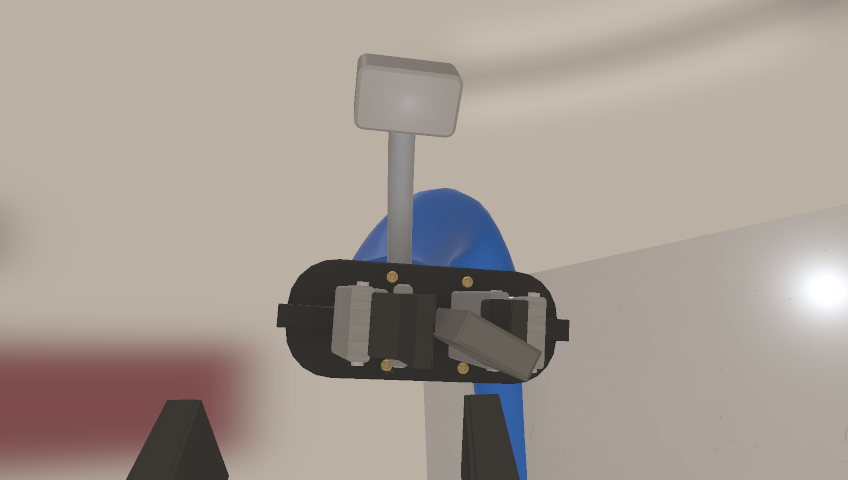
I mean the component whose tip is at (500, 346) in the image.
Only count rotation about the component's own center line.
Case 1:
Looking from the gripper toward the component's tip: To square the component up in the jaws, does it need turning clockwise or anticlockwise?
clockwise
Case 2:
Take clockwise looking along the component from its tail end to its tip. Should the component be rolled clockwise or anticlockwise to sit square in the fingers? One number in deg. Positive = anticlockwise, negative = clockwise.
-25
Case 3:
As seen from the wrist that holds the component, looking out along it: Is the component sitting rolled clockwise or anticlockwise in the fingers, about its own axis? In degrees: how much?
25 degrees anticlockwise
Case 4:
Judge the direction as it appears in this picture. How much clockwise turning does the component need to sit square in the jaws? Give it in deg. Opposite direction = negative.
-25
